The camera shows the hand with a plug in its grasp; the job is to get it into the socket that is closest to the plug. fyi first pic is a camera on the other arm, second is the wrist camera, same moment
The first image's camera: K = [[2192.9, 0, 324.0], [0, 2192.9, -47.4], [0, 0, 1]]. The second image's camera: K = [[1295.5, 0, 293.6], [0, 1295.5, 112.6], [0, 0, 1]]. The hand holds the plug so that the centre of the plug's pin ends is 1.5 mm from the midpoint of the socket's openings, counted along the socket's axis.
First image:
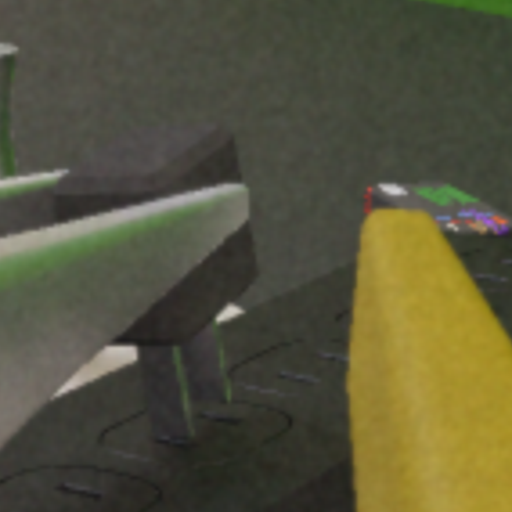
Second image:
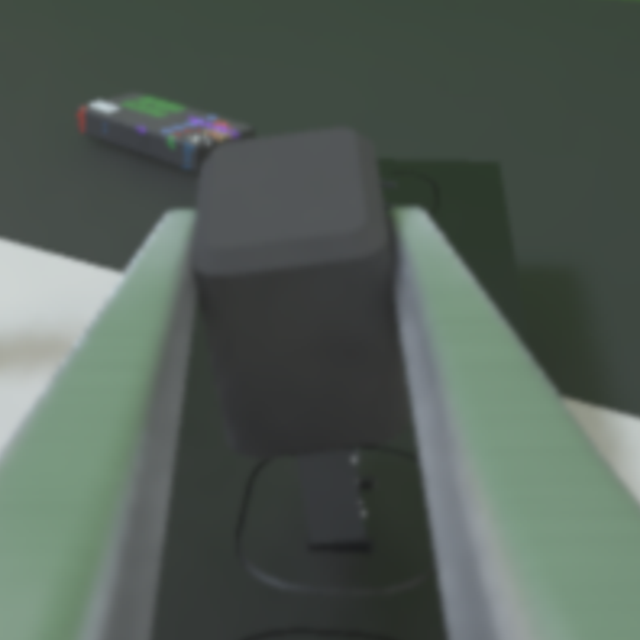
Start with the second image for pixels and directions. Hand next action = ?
Swing the plug's top 7 degrees to the right and 8 degrees away from the viewer, pivoting on its bottom. Roll it 6 degrees clockwise, as seen from its top. Shift the plug 0.7 mm to the right. Then guide it straight in.
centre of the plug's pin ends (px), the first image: x=193, y=419
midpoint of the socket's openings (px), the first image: x=197, y=429
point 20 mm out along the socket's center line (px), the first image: x=197, y=301
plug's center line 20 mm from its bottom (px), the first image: x=169, y=296
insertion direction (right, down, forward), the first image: [-0.01, 0.99, 0.12]
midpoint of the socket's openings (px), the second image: x=342, y=512
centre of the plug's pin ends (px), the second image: x=336, y=500
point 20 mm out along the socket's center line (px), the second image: x=342, y=360
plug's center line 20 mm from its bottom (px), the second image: x=314, y=362
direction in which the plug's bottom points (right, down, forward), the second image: [0.14, 0.90, 0.42]
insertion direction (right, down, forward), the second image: [0.01, 0.96, 0.29]
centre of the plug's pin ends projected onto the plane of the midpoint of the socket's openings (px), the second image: x=336, y=511
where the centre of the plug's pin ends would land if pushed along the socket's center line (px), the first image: x=193, y=428
